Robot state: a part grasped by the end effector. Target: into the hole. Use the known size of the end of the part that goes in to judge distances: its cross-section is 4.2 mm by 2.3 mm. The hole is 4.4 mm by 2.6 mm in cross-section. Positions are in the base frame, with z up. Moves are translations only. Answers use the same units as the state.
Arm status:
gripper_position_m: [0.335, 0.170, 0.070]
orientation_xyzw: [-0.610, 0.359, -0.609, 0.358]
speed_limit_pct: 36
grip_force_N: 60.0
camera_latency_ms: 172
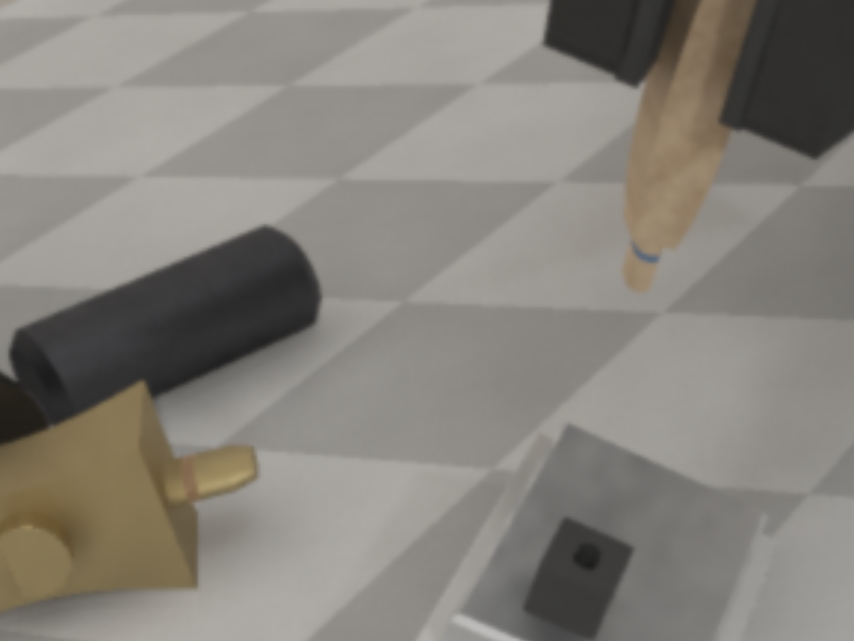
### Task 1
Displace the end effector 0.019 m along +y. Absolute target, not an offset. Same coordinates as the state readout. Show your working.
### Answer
Now at [0.335, 0.170, 0.070]
Move by [0.000, 0.019, 0.000]
x: 0.335 + 0.000 = 0.335
y: 0.170 + 0.019 = 0.189
z: 0.070 + 0.000 = 0.070
Answer: [0.335, 0.189, 0.070]
